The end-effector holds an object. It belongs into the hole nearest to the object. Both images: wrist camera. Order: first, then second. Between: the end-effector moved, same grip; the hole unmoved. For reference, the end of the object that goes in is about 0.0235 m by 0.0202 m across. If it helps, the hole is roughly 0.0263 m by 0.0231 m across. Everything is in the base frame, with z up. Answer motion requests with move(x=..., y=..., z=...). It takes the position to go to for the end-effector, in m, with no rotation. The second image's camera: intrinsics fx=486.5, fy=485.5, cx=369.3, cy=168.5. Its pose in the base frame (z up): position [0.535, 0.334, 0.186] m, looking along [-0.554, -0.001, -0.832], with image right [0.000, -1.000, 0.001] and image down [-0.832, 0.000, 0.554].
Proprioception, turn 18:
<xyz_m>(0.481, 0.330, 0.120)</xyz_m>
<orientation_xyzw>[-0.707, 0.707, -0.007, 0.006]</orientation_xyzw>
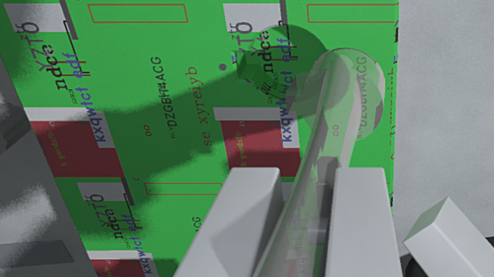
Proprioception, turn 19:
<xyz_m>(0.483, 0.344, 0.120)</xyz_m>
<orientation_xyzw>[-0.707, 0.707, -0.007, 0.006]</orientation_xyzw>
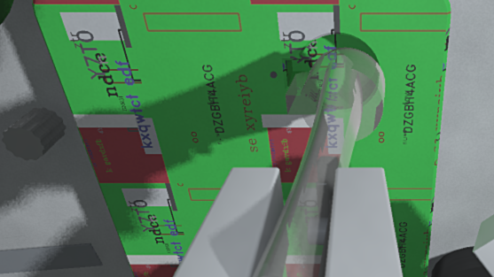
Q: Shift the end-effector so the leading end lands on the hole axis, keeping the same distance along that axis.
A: move(x=0.481, y=0.347, z=0.120)
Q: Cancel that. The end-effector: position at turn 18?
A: (0.481, 0.330, 0.120)
